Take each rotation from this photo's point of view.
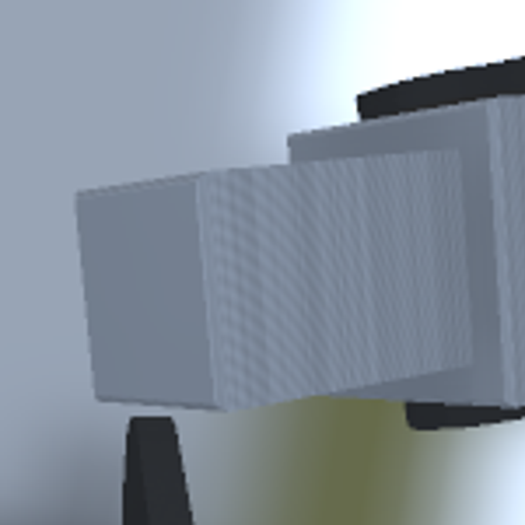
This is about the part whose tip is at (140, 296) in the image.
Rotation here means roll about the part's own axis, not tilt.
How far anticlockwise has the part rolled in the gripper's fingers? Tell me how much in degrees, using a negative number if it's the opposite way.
-5
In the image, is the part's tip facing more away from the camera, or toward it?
Toward
